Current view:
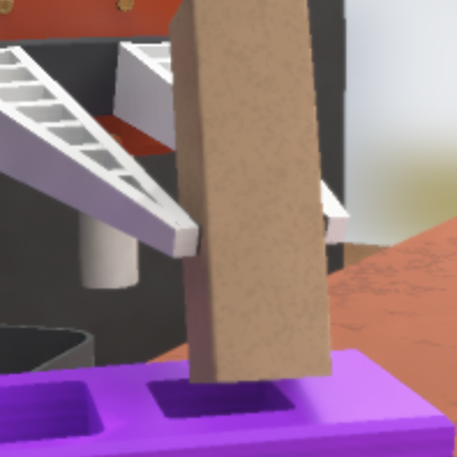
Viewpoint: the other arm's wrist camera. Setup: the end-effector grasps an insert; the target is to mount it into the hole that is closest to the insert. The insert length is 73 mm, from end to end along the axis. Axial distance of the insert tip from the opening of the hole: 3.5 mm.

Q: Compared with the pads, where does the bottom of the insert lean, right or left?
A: left

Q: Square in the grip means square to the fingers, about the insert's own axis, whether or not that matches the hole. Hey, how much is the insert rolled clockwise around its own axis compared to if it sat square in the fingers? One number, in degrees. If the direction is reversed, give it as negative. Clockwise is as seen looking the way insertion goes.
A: 13

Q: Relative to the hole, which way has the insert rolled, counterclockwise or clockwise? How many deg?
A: counterclockwise, 1 deg

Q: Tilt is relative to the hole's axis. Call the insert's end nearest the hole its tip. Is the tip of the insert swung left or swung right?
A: It's swung right.

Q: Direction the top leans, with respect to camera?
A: Away from the camera.

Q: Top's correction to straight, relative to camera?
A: 16° toward the camera.

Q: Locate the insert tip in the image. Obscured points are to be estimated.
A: (258, 379)

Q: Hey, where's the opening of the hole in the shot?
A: (218, 394)

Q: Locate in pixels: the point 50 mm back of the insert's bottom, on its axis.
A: (242, 120)

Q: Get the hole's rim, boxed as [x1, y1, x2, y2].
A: [144, 373, 298, 420]

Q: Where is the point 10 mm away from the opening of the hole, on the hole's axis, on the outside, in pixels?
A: (217, 344)

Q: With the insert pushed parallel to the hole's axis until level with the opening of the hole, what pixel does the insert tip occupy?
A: (258, 397)
